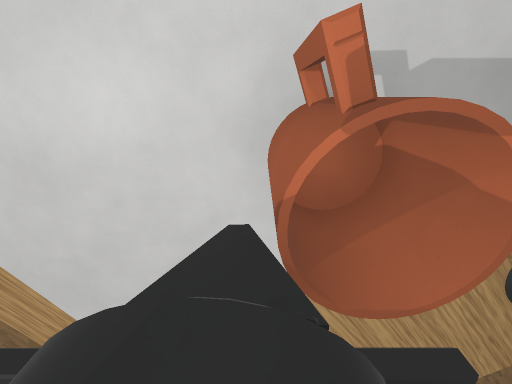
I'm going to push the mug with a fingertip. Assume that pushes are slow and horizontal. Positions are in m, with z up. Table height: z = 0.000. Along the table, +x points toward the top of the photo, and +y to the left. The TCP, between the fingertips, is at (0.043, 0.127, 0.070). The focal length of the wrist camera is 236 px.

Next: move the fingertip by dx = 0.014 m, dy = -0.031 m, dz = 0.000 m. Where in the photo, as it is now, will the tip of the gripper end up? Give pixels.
(307, 204)

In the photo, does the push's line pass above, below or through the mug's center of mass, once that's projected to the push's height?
Through it

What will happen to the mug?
It slides along with almost no turn.
